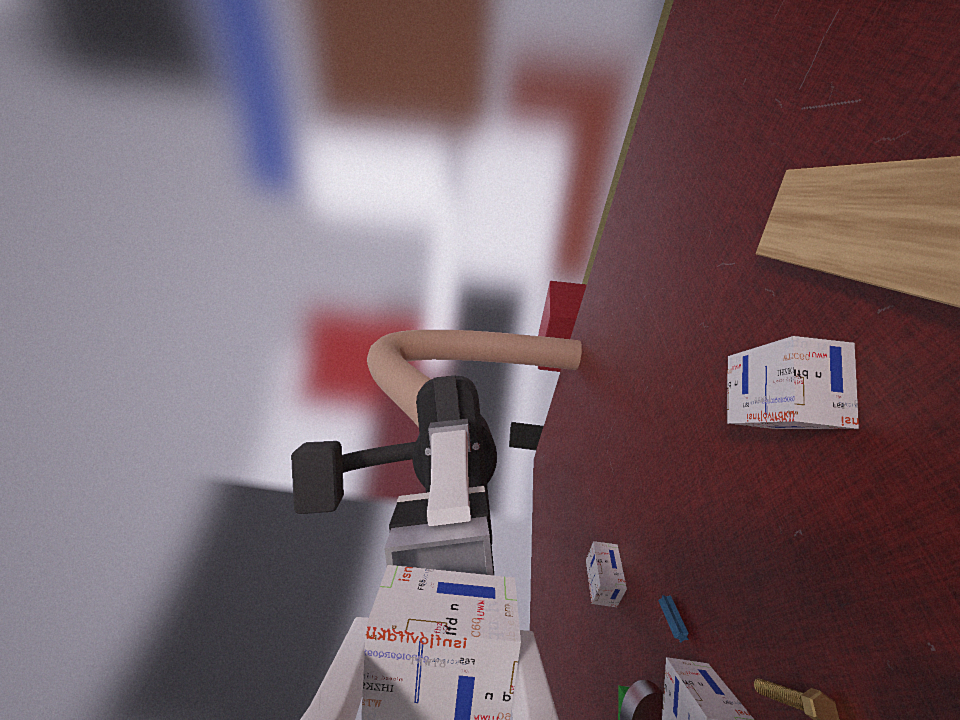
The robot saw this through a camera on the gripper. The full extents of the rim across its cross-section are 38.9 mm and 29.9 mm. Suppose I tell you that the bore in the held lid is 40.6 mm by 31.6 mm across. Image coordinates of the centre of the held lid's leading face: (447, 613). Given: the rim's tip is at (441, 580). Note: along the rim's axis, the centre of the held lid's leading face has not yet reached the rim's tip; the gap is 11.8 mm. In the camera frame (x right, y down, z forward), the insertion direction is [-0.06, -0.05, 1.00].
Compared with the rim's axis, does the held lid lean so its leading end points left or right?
right
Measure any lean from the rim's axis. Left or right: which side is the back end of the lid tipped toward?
Left
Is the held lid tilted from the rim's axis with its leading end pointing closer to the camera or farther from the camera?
closer
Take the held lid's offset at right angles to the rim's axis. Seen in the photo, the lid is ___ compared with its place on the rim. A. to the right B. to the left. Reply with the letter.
A
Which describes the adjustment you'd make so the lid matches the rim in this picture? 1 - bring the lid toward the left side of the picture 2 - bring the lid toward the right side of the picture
1
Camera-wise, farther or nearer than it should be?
Farther
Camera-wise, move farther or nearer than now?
Nearer
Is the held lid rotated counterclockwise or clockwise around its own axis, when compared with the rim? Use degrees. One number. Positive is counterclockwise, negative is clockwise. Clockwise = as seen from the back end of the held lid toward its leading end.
-11.1
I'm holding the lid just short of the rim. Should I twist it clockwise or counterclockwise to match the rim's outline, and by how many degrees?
Counterclockwise, 11.1 degrees.
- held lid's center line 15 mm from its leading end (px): (442, 654)
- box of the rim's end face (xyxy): [384, 534, 497, 625]
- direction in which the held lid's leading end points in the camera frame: [0.02, -0.19, 0.98]
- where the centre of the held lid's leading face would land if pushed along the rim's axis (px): (448, 591)
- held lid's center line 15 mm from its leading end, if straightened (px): (446, 648)
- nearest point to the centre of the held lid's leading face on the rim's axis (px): (440, 601)
